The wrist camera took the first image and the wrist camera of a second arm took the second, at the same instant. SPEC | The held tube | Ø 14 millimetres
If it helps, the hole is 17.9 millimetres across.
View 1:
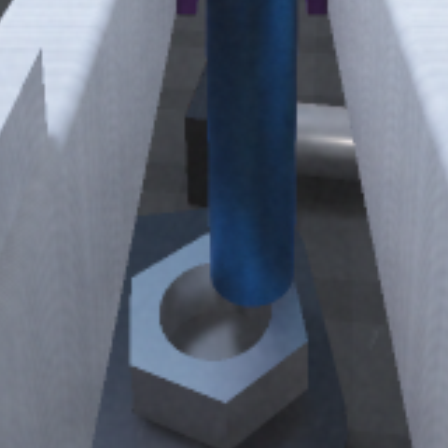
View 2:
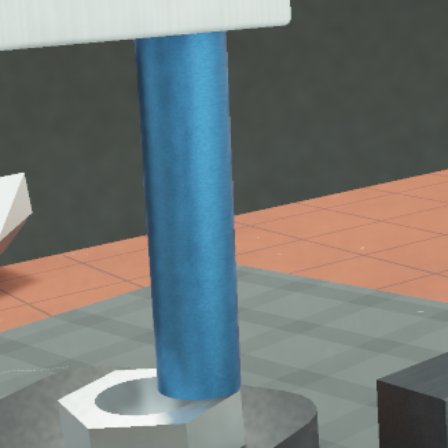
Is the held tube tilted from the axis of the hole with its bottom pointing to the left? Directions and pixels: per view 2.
yes

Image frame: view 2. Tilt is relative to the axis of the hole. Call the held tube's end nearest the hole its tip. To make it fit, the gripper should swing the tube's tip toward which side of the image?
Right

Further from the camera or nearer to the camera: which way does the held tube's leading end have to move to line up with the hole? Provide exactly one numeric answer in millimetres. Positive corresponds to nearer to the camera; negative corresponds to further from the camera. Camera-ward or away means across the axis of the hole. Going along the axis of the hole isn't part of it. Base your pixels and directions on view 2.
0.3

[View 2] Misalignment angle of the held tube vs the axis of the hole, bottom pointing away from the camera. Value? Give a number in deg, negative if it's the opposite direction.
-1

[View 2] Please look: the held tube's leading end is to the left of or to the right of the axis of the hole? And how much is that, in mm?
right, 8.7 mm

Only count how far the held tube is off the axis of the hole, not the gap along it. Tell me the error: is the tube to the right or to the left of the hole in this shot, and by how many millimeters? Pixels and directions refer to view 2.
To the right, 8.7 millimeters
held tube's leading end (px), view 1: (251, 271)
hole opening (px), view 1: (215, 308)
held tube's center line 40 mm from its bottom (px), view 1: (251, 57)
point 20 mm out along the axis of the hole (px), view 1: (212, 206)
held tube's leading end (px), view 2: (199, 386)
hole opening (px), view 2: (148, 395)
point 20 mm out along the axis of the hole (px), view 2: (134, 279)
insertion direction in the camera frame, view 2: [0.10, 0.93, 0.34]
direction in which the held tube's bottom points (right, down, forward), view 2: [0.06, 0.95, 0.32]
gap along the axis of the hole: 0.5 mm
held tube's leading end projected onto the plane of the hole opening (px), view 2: (199, 389)
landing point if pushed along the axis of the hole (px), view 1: (251, 274)

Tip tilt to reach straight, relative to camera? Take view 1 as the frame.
3° away from the camera.
